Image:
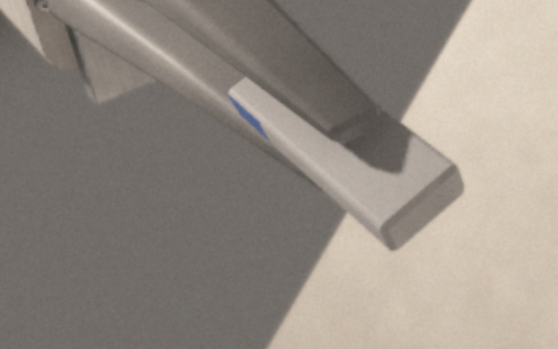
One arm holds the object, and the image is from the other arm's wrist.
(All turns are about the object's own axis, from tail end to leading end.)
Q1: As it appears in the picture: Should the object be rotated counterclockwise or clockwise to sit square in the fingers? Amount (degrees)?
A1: 17° clockwise

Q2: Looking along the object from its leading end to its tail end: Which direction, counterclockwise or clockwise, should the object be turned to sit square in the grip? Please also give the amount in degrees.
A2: 17° clockwise

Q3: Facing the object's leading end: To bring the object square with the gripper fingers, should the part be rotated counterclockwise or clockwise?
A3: clockwise

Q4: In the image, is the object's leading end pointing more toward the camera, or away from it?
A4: toward
